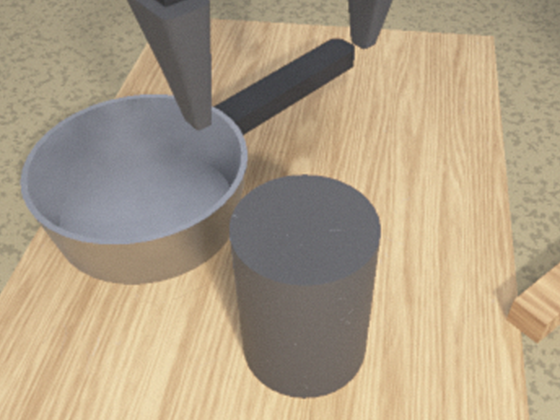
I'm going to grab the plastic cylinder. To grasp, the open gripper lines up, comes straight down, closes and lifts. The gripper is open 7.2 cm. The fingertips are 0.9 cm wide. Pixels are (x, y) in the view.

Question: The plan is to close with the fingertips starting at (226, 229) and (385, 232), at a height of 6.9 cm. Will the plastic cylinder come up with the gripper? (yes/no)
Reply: yes
